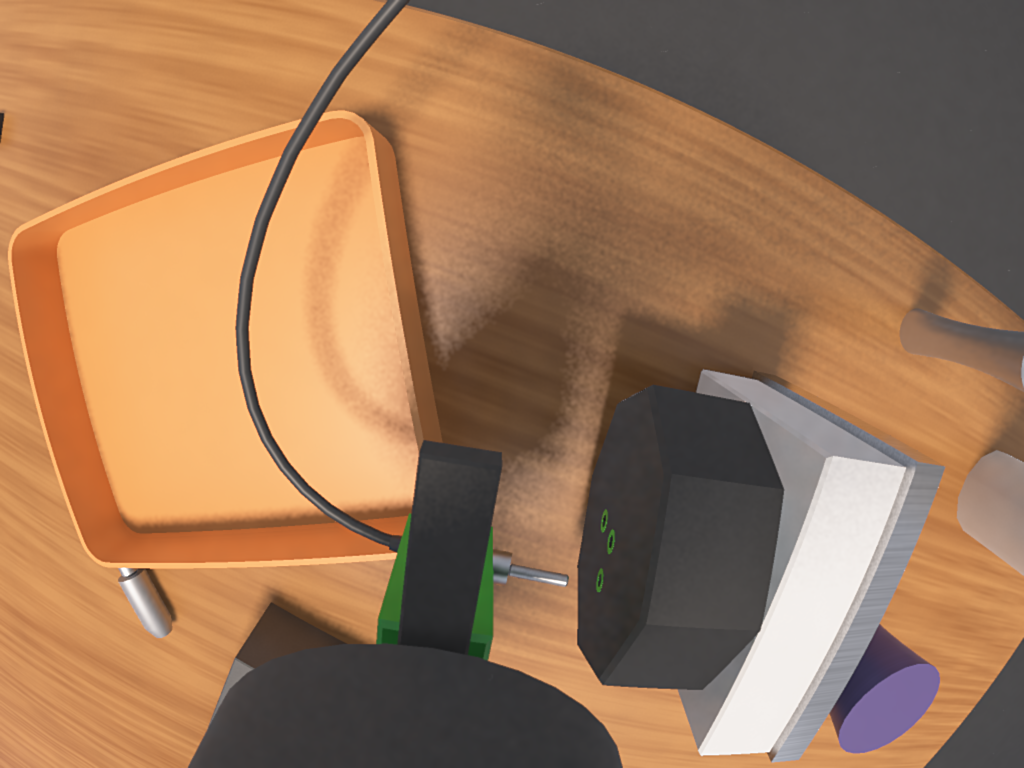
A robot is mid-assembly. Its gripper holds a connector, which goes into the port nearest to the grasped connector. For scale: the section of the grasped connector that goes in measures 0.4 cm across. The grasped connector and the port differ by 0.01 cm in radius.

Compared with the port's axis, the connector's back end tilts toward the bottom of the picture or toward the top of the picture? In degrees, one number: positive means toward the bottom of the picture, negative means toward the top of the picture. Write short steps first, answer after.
Leading end at [567, 581]
20 mm back along its center line: [502, 568]
If it were straight, that would be at [501, 571]
The difference has a component of 3.6 px toward the top of the picture
At about 3.31 px/mm, that's 3.6 / 3.31 = 1.1 mm
Its back end leans asin(1.1 / 20) = 3° that way, so its leading end points toward the bottom of the picture
So: -3

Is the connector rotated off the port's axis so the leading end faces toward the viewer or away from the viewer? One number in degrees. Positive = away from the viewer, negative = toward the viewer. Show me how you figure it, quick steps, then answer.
If it were straight, the connector would be seen about 79° from end-on
It's seen about 83° from end-on
Its back end leans 83 - 79 = 4° away from the viewer, so its leading end points toward the viewer
So: -4

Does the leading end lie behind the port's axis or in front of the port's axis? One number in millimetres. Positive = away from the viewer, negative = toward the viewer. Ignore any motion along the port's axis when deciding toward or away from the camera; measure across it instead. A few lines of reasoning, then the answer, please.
Leading end at [567, 581], port at [599, 580]
Gap along the axis ≈ 10.4 mm
Pushed straight in, it lands at [601, 585]
Its miss has a component of 2.0 px toward the viewer
Scale that way ≈ 0.79 px/mm
Offset = 2.0 / 0.79 = 2.5 mm
So: -2.5

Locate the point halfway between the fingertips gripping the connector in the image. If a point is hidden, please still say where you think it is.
[446, 551]

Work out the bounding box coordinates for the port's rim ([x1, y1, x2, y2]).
[598, 573, 601, 587]

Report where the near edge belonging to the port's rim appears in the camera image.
[601, 580]

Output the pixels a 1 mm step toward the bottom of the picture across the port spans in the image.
3.2

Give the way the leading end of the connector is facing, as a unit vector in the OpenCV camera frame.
[0.98, 0.20, -0.05]

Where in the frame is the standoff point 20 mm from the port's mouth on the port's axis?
[535, 571]
